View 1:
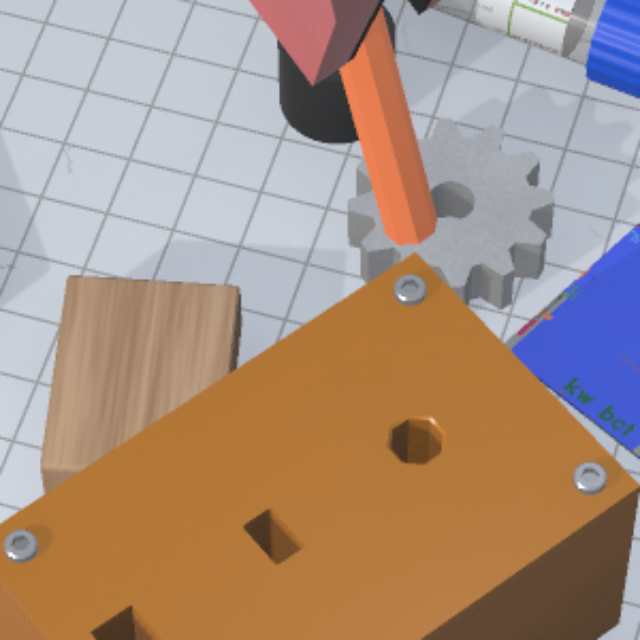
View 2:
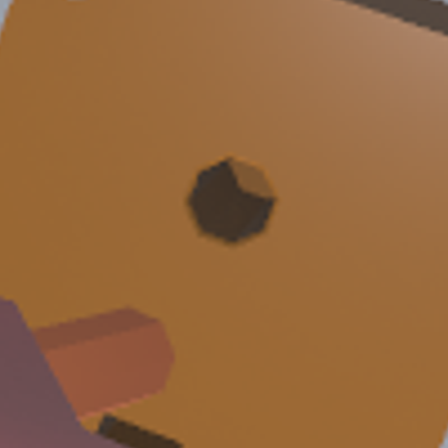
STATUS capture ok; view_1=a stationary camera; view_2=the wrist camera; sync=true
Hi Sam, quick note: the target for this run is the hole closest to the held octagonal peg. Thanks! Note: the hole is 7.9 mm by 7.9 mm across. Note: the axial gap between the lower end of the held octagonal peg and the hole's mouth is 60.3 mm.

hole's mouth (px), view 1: (416, 439)
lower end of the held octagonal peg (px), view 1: (411, 226)
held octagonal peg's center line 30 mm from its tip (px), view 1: (366, 59)
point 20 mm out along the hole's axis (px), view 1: (418, 369)
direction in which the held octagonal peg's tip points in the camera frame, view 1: [0.22, 0.63, 0.75]
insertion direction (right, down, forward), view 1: [0.01, 0.47, 0.88]
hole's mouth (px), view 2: (231, 201)
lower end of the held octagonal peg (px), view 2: (130, 355)
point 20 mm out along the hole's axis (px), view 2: (203, 231)
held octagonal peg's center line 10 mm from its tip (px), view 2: (68, 372)
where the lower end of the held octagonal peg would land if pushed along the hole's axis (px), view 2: (231, 235)
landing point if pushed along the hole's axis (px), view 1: (405, 456)

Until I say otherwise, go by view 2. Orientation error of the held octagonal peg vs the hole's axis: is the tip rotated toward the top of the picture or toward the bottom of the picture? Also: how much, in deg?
down, 3°

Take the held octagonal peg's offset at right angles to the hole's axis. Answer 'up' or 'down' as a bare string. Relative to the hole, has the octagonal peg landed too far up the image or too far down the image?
down

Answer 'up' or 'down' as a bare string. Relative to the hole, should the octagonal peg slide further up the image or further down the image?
up

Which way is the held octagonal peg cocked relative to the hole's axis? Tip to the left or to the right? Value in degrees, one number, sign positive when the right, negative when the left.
+17

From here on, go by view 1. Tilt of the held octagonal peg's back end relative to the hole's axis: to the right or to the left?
left

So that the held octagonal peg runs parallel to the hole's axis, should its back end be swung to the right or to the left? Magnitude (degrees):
right, 13°

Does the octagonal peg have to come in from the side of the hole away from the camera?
No
